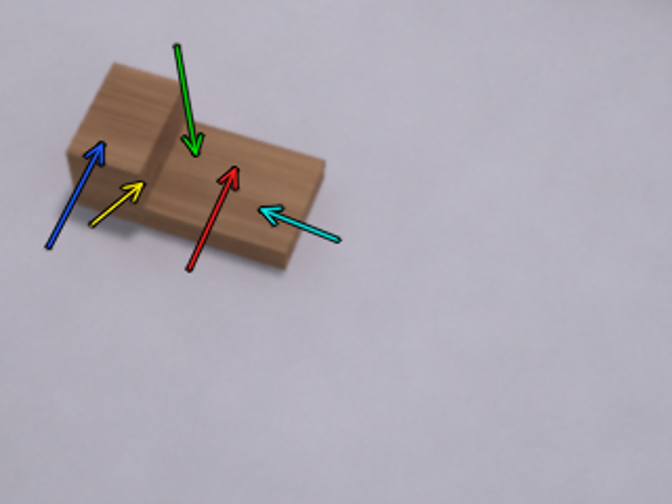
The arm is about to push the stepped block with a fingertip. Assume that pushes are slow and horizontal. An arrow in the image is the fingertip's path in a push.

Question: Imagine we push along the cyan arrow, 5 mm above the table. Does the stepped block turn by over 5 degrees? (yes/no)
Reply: no
